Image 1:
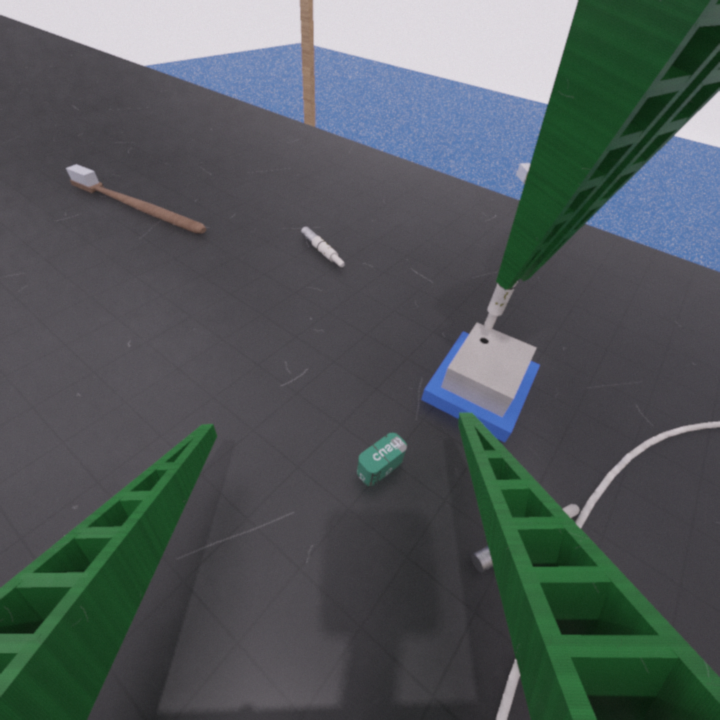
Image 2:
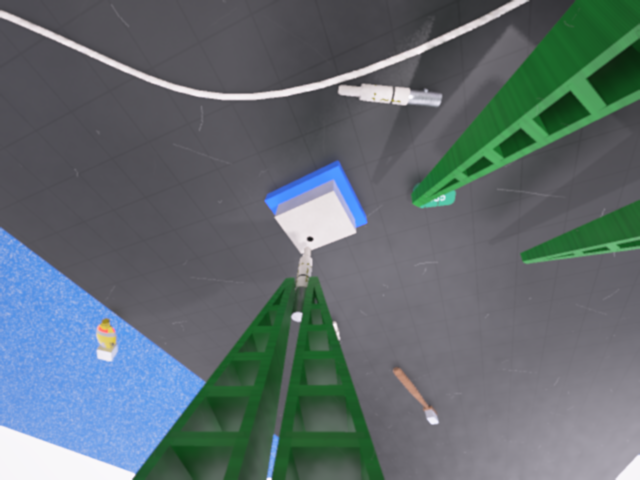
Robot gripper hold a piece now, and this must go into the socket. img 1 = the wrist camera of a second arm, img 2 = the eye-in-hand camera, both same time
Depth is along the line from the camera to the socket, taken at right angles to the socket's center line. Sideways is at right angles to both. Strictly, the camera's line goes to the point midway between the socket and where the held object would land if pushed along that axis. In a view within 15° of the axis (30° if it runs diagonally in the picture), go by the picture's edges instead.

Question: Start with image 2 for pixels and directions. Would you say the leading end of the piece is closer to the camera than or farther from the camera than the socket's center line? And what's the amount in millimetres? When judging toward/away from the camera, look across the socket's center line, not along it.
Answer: 2.0 mm farther

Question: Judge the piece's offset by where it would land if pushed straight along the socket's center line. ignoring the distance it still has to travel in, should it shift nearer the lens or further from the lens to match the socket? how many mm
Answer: nearer the lens, 2.0 mm

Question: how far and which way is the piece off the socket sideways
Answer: 0.9 mm left

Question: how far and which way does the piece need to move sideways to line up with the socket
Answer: 0.9 mm right
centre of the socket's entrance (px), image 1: (484, 340)
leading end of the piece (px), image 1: (487, 328)
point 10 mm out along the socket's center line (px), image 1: (490, 325)
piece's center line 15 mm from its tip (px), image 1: (497, 304)
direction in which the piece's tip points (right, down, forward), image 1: [-0.08, 0.66, 0.75]
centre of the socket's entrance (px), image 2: (310, 239)
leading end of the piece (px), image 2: (307, 248)
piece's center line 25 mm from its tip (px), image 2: (303, 277)
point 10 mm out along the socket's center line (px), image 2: (309, 249)
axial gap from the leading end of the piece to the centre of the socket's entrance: 6.4 mm
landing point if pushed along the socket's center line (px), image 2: (308, 241)
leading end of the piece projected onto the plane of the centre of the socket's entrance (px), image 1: (483, 337)
